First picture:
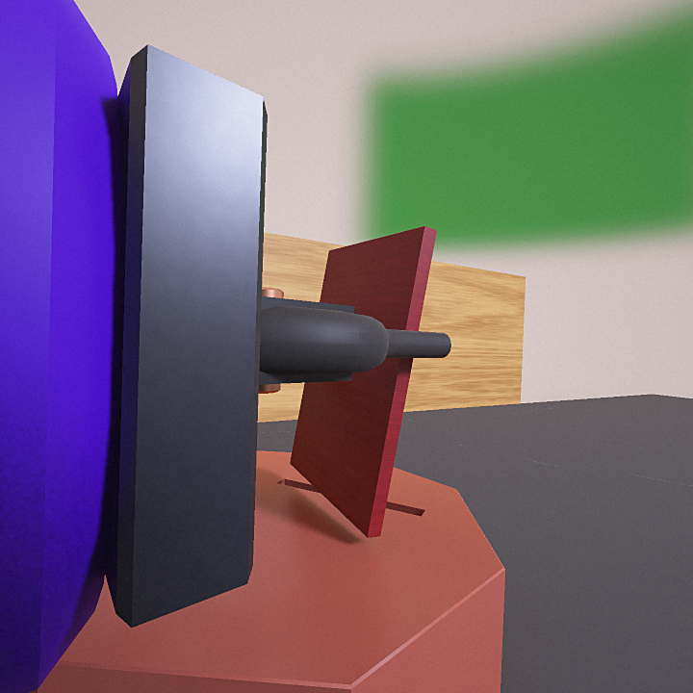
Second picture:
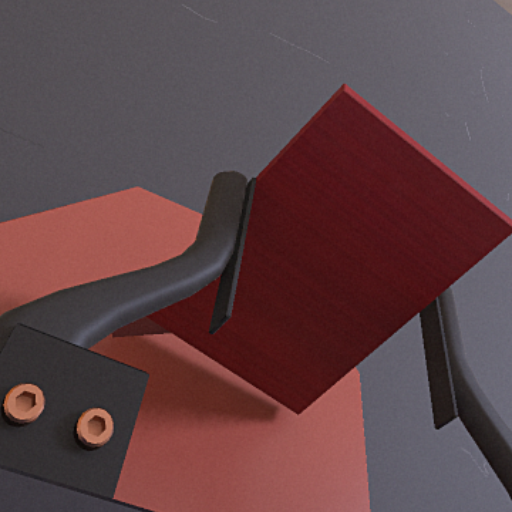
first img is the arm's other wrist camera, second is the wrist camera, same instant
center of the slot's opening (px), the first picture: [345, 495]
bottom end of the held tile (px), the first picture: [326, 494]
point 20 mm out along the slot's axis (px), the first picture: [348, 427]
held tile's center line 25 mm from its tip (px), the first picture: [343, 402]
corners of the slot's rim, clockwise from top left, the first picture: [276, 483], [284, 478], [425, 510], [421, 516]
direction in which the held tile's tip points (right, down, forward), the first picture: [-0.18, 0.98, 0.00]
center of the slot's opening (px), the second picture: [205, 321]
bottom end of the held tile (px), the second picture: [221, 358]
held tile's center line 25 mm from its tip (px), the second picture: [291, 292]
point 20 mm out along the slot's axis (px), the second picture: [248, 276]
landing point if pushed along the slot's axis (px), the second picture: [212, 367]
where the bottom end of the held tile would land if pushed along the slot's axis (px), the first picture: [326, 509]
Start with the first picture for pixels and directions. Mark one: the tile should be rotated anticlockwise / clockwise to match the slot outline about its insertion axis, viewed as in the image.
anticlockwise
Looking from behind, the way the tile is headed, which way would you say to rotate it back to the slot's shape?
Counterclockwise.
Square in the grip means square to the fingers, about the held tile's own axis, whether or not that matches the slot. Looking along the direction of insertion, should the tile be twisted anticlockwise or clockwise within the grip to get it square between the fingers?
anticlockwise
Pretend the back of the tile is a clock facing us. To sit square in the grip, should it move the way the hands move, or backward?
It should move backward, 8°.
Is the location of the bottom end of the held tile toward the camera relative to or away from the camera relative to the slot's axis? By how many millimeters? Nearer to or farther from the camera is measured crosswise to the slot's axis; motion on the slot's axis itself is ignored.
toward, 9.5 mm
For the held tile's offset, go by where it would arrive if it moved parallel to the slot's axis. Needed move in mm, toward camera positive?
-9.5 mm
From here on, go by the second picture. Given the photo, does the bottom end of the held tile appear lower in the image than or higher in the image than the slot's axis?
lower
